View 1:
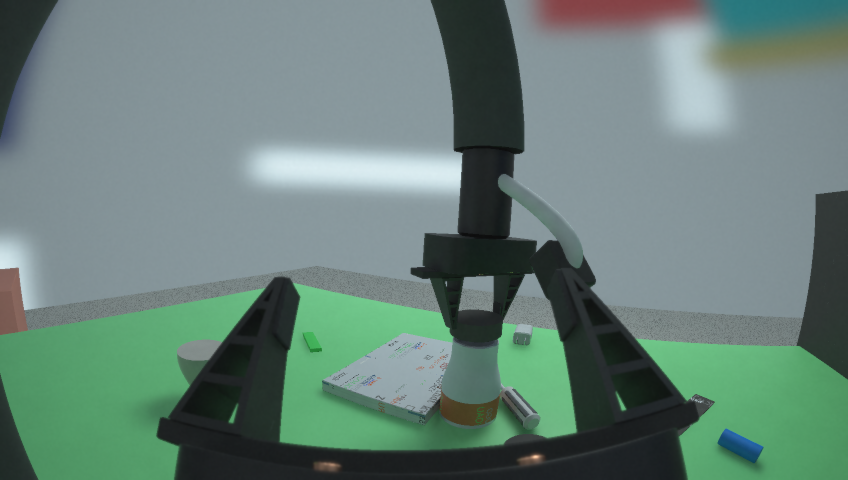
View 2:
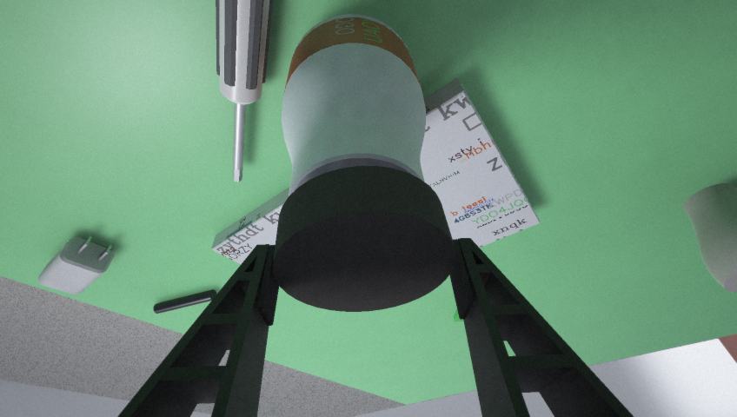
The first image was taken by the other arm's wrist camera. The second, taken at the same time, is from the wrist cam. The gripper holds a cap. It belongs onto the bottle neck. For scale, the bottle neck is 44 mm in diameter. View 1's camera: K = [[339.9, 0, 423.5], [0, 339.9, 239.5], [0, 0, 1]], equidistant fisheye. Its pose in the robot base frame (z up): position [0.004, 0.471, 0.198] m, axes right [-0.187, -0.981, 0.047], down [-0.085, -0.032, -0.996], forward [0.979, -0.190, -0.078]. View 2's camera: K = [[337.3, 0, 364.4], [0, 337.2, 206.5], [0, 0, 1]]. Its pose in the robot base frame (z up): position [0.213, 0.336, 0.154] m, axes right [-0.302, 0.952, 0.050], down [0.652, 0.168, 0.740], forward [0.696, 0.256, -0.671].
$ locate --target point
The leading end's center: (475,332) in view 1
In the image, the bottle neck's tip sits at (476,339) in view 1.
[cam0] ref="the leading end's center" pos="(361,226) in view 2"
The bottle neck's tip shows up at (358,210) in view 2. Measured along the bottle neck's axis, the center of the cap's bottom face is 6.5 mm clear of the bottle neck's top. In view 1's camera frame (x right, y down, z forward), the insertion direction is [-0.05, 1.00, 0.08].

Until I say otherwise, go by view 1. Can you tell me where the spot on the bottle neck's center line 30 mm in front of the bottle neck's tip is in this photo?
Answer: (478,309)
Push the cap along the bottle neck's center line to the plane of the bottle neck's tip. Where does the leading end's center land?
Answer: (475,339)
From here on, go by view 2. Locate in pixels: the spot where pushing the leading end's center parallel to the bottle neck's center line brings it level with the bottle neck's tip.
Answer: (360,210)
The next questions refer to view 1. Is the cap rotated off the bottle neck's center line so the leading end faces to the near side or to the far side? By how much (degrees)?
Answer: far side, 1°
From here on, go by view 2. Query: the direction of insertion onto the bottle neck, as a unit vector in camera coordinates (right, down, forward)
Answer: [-0.05, -0.74, 0.67]
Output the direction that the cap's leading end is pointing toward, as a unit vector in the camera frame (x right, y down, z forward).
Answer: [-0.07, -0.74, 0.67]
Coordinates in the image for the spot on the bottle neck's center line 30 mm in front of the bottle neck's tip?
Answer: (363,297)
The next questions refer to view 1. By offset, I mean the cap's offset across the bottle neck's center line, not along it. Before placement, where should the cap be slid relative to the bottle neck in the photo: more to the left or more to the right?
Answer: It should be slid more to the right.
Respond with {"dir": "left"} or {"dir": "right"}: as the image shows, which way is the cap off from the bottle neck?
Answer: {"dir": "left"}
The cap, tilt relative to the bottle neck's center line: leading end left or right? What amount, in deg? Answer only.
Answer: right, 1°
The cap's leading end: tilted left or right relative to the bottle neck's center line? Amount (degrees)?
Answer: right, 1°
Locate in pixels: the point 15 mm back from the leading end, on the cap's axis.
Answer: (476,317)
